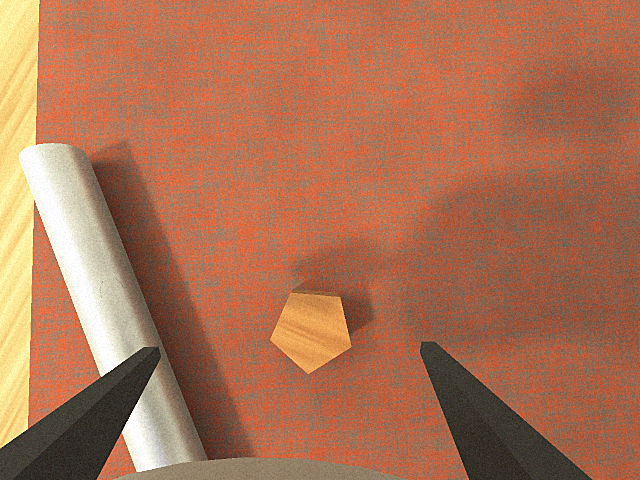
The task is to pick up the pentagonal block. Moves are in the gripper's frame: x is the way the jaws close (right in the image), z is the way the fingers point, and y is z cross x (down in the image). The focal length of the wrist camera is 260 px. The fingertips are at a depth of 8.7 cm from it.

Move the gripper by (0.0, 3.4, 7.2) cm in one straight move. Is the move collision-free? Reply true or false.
false
